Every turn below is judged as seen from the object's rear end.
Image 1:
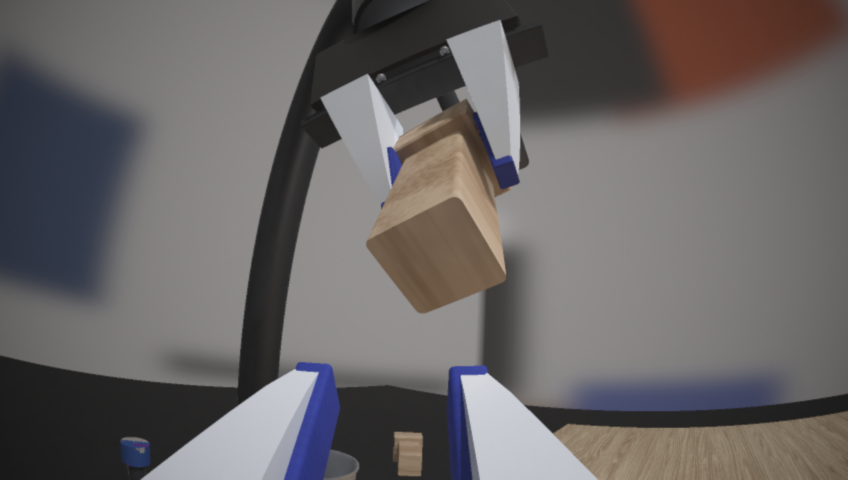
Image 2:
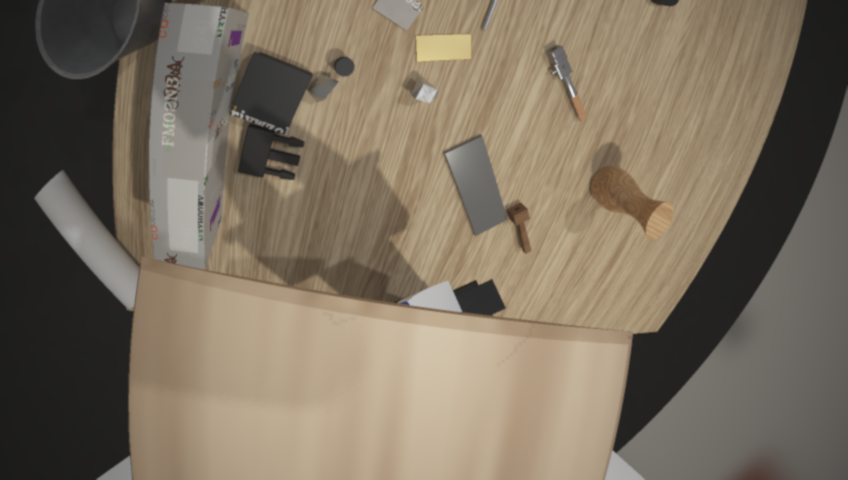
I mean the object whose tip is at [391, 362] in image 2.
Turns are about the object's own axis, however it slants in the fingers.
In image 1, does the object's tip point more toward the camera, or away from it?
Toward
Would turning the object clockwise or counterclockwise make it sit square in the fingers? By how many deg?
8° counterclockwise
